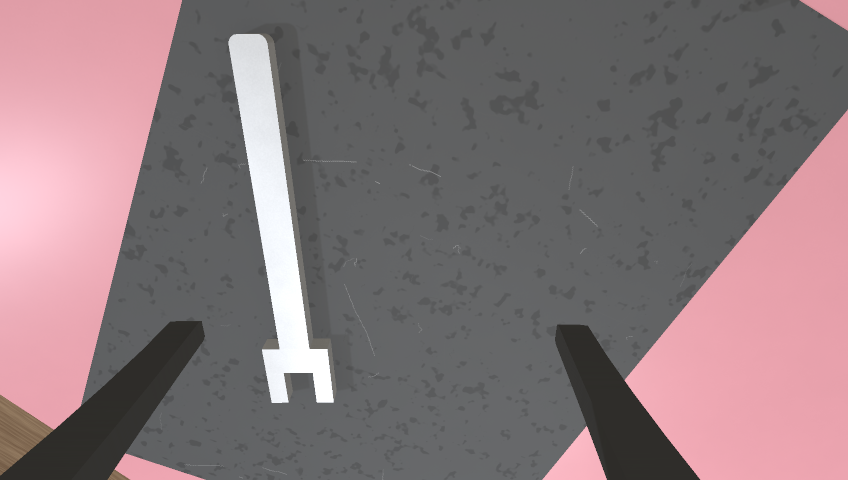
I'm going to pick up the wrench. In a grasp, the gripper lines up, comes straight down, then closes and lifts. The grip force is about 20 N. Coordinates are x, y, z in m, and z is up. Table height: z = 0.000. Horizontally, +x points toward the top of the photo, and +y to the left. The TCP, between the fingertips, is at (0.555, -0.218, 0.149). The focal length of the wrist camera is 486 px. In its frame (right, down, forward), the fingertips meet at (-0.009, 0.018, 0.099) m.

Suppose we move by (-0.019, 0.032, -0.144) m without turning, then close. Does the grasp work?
No.

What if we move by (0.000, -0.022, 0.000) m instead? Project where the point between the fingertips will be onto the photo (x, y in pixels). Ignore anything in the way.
(487, 331)

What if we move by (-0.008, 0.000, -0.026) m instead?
(389, 297)
